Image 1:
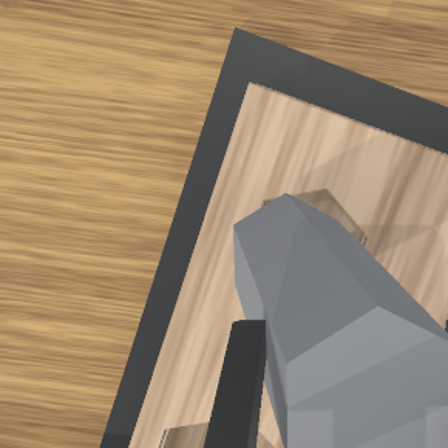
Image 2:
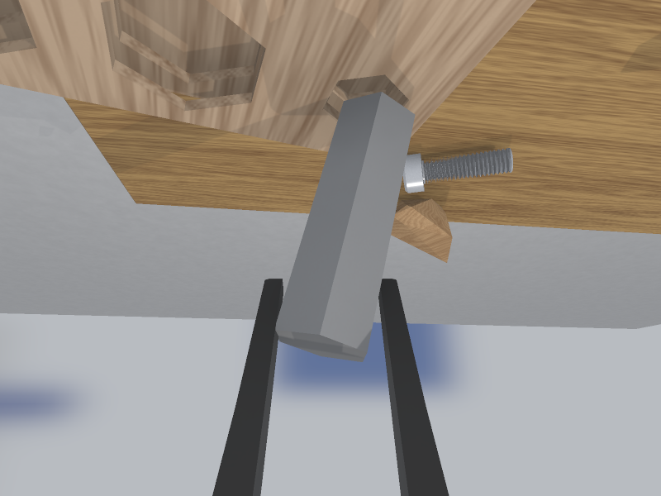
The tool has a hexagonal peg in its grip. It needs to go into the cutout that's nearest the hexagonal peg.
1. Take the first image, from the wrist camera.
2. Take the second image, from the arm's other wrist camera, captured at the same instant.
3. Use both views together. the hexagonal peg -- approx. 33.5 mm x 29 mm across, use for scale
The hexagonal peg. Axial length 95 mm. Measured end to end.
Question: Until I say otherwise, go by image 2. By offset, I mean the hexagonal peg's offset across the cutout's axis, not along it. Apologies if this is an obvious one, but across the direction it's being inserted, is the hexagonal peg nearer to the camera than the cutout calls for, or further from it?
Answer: further
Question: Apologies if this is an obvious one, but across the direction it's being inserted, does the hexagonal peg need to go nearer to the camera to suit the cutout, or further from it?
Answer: nearer
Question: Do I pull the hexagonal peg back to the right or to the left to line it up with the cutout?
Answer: left
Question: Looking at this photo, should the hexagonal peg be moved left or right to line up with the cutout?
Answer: It should be moved left.
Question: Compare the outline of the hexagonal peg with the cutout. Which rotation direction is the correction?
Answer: Clockwise
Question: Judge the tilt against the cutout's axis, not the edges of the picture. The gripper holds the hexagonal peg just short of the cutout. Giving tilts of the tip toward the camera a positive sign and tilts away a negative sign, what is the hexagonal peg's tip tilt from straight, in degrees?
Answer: -6.5°
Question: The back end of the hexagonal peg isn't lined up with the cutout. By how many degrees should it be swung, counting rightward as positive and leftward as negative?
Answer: +13.0°
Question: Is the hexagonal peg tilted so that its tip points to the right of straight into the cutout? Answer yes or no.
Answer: yes
